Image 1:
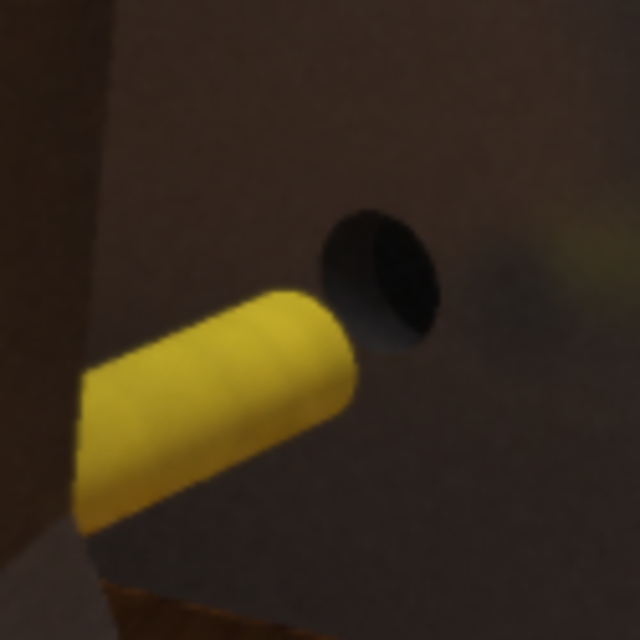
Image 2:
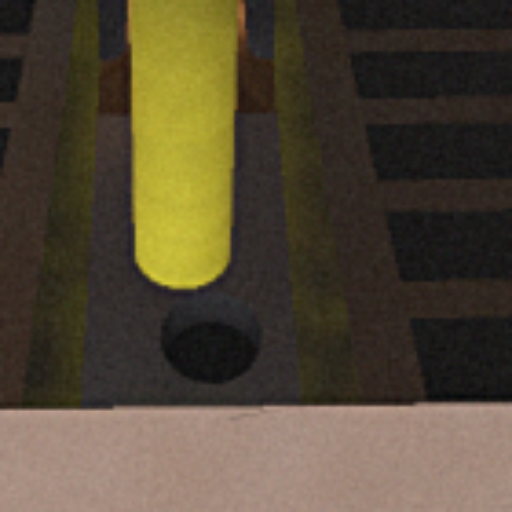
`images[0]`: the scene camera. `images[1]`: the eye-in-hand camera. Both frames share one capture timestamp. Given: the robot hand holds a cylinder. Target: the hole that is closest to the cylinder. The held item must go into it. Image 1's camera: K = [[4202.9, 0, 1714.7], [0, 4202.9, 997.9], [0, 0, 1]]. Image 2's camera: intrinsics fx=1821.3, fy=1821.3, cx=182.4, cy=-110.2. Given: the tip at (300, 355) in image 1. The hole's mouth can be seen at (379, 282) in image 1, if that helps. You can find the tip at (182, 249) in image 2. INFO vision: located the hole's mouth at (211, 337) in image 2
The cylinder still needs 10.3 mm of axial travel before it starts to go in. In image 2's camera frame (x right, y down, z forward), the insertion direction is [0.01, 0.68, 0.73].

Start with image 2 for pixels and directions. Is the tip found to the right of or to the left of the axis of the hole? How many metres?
0.0023 m left

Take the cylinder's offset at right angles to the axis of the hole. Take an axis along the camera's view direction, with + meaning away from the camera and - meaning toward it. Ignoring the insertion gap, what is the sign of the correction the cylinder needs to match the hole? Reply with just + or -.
-

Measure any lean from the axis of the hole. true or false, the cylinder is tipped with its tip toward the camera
true

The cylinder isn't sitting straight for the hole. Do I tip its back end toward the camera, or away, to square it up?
Toward
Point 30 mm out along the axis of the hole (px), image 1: (26, 374)
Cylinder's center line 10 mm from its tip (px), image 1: (183, 409)
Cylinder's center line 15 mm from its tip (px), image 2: (183, 121)
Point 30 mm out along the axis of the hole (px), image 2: (211, 128)
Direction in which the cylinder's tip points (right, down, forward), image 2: [0.00, 0.77, 0.64]
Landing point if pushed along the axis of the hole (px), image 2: (183, 314)
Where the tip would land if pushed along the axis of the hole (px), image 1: (411, 324)

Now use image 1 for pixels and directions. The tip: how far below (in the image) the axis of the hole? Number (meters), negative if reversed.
0.0029

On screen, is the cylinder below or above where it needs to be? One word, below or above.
below

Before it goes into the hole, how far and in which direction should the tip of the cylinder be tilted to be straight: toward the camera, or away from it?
4° away from the camera

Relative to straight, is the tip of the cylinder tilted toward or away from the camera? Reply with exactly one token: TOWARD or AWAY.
TOWARD
